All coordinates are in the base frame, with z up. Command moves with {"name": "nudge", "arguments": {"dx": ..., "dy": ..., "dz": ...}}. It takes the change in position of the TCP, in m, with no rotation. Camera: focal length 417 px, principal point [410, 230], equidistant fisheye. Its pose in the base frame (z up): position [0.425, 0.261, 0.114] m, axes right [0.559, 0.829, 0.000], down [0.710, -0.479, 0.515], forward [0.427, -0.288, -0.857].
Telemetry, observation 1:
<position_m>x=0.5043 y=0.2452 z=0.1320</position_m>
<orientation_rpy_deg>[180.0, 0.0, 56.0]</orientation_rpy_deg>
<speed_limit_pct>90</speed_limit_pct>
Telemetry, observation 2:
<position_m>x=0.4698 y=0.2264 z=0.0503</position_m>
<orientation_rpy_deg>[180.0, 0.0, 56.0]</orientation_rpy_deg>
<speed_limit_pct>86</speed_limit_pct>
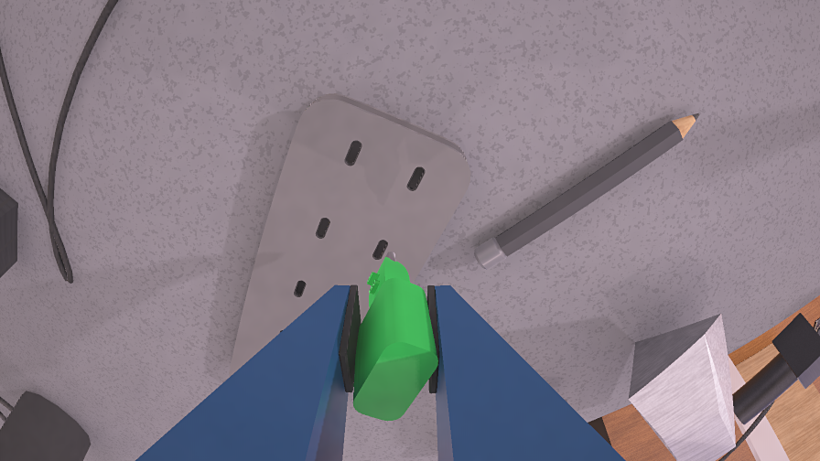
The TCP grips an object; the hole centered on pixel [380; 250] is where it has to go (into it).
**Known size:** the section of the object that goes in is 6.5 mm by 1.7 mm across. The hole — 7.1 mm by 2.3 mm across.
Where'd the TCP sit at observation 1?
x=0.5043 y=0.2452 z=0.1320
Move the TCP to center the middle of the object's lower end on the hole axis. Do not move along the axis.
{"name": "nudge", "arguments": {"dx": 0.0058, "dy": -0.0078, "dz": 0.0000}}
